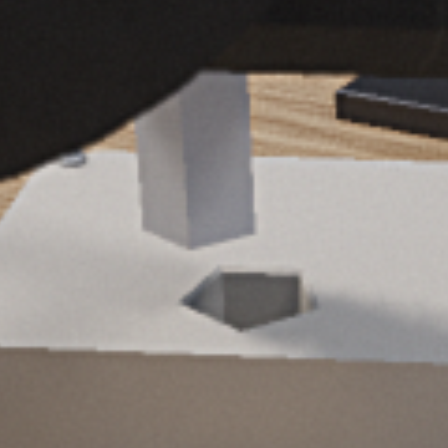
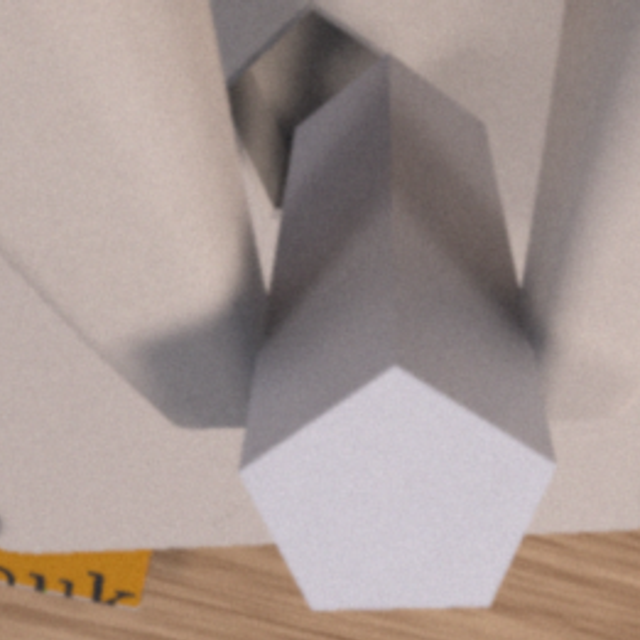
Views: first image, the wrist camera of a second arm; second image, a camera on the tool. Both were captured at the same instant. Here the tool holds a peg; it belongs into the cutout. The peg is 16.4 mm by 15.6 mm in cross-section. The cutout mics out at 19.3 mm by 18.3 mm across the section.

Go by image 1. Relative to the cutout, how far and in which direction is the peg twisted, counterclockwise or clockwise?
It's twisted 2° clockwise.
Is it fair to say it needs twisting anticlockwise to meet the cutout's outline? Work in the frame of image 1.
Yes
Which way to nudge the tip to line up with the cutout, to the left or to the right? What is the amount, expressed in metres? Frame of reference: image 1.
0.0068 m right
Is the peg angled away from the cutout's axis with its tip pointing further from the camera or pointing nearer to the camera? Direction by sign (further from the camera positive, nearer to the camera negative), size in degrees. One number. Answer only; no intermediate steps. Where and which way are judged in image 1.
0
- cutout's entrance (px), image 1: (252, 294)
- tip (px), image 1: (203, 224)
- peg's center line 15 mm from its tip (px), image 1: (197, 127)
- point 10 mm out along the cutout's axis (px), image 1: (251, 233)
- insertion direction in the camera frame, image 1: [-0.01, 0.93, 0.36]
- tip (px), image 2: (390, 157)
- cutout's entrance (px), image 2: (322, 126)
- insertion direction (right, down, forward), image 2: [0.01, -0.66, 0.75]
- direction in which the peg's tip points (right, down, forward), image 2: [-0.01, -0.66, 0.75]
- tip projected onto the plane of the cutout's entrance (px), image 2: (392, 113)
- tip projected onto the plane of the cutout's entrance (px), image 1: (206, 295)
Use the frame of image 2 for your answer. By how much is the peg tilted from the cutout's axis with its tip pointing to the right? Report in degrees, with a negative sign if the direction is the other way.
-1
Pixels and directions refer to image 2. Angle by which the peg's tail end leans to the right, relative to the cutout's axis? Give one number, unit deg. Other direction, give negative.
1
